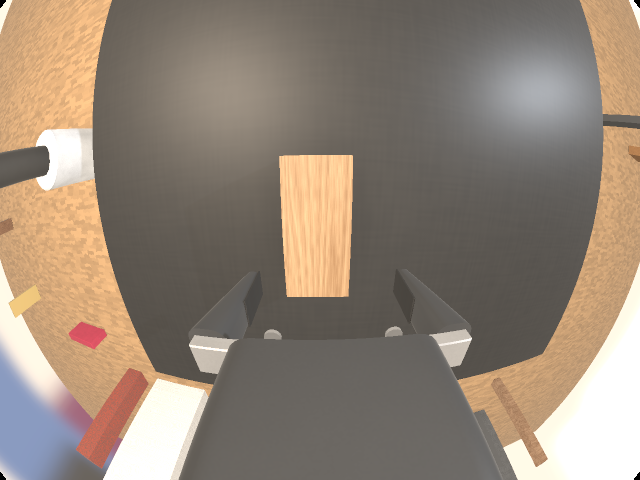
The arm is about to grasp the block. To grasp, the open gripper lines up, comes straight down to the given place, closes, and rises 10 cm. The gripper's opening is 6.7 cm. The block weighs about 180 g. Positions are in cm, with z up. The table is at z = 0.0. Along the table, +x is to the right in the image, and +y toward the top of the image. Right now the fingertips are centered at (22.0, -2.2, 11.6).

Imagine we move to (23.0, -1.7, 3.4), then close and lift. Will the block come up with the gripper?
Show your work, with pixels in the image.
Open fingertips: (296, 225) and (379, 224)
Their height above the table: 3.4 cm
Way in: a finger hits the block at (293, 243).
Answer: No

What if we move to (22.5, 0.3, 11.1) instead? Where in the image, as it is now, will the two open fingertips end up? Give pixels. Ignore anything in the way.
(269, 232) and (406, 230)

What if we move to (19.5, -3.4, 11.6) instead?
(219, 298) and (344, 300)

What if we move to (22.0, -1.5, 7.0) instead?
(275, 238) and (376, 236)

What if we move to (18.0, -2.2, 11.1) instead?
(195, 275) and (315, 277)

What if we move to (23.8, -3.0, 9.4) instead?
(300, 275) and (410, 272)

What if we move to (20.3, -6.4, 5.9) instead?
(261, 293) and (346, 292)

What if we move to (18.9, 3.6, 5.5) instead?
(233, 162) and (330, 157)

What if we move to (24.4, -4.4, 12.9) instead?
(309, 334) and (436, 326)
